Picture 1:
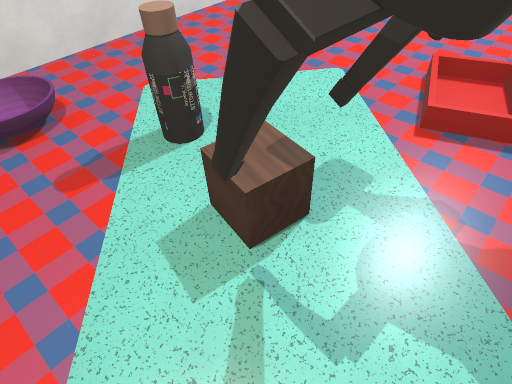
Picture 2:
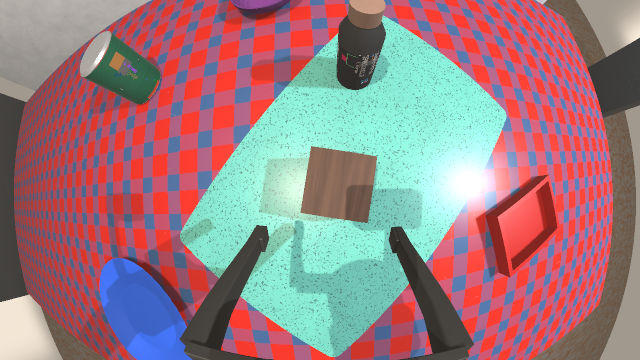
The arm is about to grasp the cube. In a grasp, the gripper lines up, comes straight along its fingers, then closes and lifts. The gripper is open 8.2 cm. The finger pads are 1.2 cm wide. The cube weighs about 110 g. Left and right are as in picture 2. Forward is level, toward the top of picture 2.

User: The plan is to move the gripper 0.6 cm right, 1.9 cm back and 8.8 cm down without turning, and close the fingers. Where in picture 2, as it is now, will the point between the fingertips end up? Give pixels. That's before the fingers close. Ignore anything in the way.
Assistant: [335, 238]

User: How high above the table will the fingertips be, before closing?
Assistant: 0.8 cm

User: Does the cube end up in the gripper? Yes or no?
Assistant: No
